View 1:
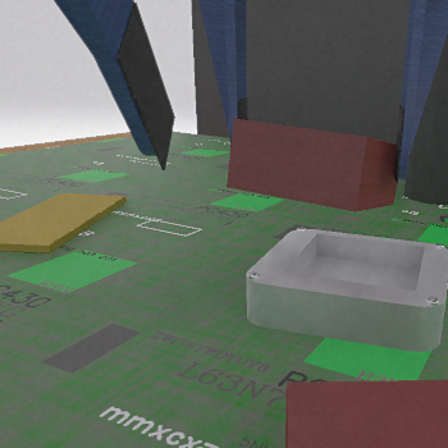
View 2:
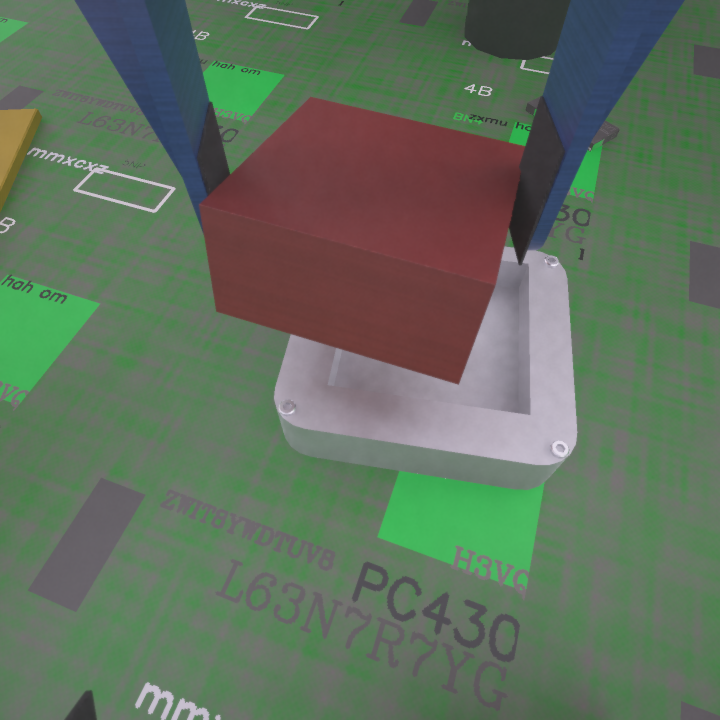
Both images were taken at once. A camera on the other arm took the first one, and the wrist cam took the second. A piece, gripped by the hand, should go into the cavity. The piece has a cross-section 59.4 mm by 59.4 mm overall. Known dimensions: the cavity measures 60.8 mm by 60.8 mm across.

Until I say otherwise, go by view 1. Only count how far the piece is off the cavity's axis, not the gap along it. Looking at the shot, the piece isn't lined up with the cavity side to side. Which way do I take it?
Right
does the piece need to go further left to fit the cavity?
no
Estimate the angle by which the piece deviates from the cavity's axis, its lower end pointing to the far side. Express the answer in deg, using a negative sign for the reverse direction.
-9
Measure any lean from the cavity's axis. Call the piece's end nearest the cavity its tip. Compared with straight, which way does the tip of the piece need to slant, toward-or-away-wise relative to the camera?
Away from the camera
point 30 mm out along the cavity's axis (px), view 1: (364, 200)
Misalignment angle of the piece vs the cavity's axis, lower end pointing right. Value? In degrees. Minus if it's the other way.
-5
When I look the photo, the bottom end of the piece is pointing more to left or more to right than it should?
left
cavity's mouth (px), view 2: (436, 319)
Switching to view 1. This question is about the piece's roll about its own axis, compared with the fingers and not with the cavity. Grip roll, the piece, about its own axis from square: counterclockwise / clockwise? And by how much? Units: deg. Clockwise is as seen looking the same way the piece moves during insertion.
clockwise, 20°
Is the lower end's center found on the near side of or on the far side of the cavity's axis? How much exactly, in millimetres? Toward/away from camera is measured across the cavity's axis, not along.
near side, 8 mm
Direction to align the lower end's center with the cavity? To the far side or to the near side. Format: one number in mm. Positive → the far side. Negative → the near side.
8
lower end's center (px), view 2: (370, 272)
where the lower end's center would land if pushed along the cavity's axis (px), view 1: (313, 261)
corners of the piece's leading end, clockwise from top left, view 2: (308, 192), (495, 240), (458, 385), (216, 312)
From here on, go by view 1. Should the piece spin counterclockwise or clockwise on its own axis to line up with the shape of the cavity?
counterclockwise
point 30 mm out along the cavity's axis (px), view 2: (449, 255)
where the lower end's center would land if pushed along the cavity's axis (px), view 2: (368, 341)
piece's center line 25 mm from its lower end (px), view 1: (323, 142)
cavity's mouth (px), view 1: (359, 258)
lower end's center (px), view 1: (316, 196)
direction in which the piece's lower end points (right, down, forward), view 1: [-0.15, 0.97, 0.20]
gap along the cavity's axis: 32 mm
